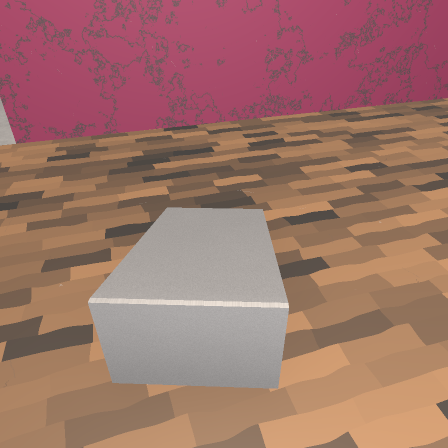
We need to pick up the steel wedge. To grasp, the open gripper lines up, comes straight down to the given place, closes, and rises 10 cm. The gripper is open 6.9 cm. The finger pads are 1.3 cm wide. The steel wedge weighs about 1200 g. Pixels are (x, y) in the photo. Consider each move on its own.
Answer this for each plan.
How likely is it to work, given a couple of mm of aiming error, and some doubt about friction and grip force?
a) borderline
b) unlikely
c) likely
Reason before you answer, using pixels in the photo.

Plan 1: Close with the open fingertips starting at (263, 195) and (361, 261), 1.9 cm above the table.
Way in: clear.
Between the pads: nothing. They close 0.9 cm short of it.
Answer: b

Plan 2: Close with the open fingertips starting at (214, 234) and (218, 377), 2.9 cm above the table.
Way in: clear.
The fingers overlap it by 1.2 cm from their tips.
They meet a corner or a slope.
That's too steep for friction to hold.
Answer: b
